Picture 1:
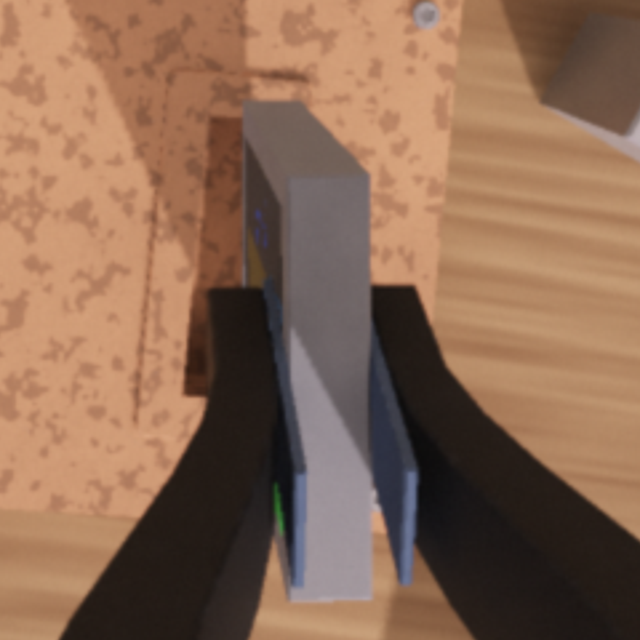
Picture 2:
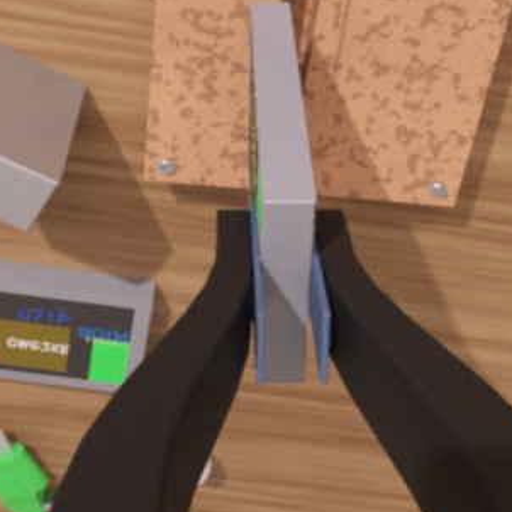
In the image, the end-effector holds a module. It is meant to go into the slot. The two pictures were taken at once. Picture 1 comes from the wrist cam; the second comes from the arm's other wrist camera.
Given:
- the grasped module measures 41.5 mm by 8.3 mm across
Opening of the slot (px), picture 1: [224, 257]
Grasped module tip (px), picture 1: [271, 244]
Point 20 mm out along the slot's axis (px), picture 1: [234, 291]
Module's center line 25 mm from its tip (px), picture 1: [288, 287]
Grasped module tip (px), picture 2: [267, 83]
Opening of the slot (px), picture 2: [292, 46]
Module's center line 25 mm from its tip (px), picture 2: [273, 150]
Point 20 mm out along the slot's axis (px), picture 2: [297, 93]
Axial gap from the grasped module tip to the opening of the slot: 9.9 mm
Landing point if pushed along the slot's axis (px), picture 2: [266, 60]
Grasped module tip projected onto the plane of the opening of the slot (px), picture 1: [264, 230]
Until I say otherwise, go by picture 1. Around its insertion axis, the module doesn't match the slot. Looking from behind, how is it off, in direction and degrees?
Counter-clockwise by 5.5°
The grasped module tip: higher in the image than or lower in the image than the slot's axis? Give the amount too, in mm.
Higher, 4.0 mm
